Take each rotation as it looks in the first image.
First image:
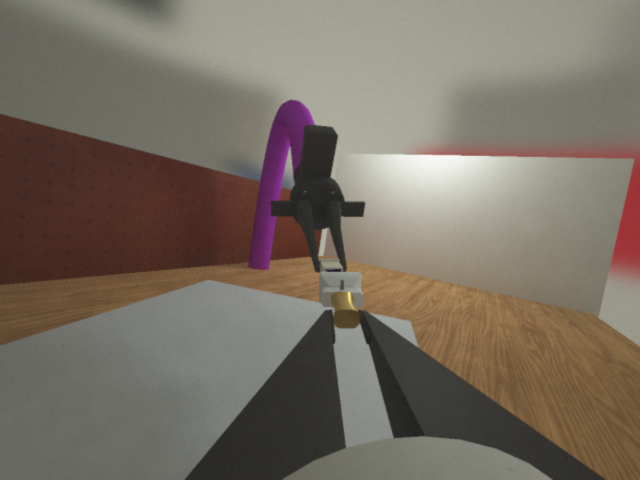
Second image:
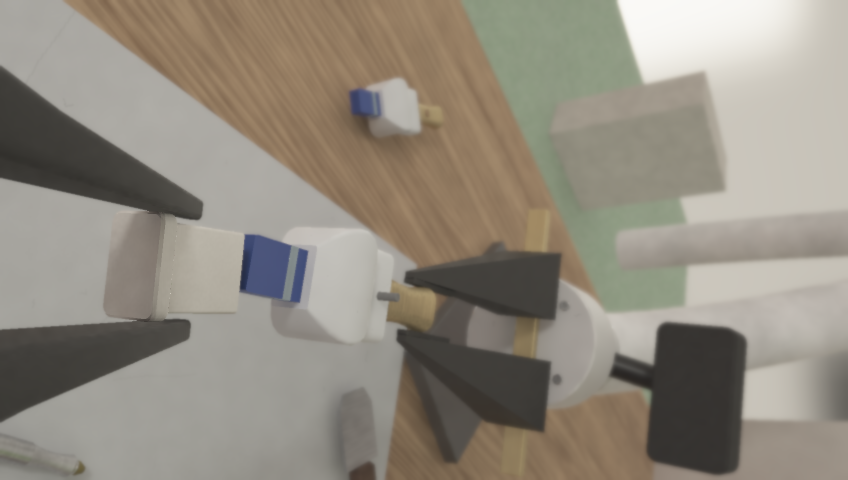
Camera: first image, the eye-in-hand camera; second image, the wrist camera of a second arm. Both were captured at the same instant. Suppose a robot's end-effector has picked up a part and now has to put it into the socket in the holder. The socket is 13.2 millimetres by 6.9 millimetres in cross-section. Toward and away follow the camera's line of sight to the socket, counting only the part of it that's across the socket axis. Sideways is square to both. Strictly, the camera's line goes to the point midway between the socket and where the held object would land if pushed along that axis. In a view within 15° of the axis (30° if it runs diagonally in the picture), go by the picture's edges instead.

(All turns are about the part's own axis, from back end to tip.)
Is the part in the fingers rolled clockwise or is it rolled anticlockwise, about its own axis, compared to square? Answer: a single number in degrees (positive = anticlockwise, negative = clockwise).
0
